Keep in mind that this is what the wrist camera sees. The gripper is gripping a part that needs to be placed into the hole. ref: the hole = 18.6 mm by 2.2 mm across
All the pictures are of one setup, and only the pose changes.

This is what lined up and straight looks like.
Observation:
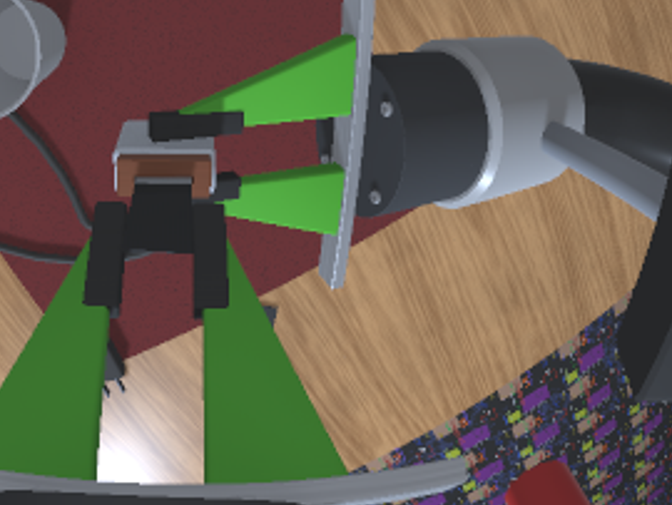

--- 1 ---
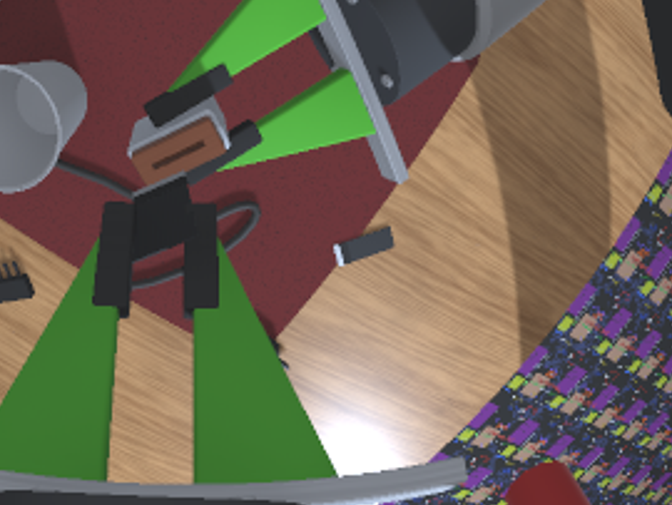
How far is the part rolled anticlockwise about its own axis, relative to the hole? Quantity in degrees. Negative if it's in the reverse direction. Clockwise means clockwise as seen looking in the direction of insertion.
-3

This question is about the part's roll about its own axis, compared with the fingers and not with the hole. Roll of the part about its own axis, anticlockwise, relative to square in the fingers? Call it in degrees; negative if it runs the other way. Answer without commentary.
24

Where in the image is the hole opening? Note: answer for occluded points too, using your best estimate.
(178, 155)

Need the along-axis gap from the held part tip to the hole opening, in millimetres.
11.3

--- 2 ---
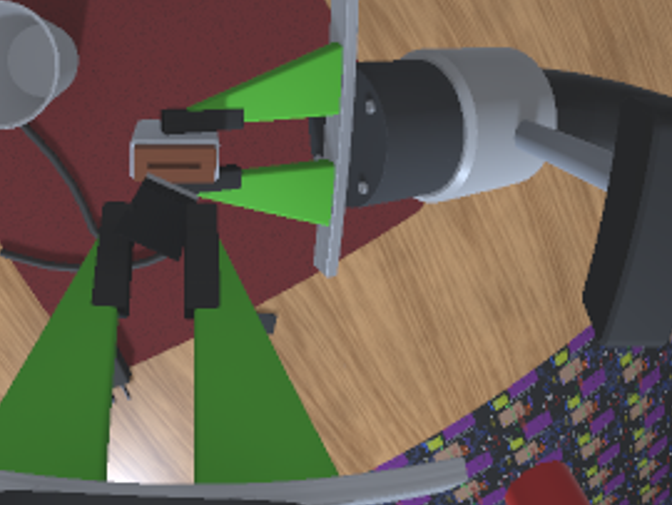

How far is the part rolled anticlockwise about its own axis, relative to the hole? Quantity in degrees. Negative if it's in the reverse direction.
-23

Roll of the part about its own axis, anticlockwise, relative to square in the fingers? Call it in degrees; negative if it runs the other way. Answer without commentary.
-23

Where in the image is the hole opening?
(174, 165)

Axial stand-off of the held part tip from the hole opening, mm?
Can't tell exactly from this far: about 16 to 37 mm. A closer look would settle it.

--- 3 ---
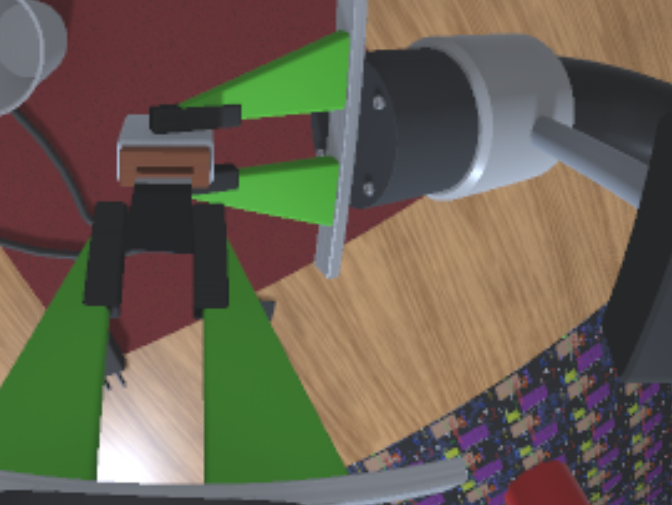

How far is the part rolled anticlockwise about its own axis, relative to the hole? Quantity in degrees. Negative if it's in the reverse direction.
0

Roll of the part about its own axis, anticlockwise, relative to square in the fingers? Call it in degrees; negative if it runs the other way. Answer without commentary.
0

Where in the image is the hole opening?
(164, 169)

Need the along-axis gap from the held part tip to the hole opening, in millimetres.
8.0
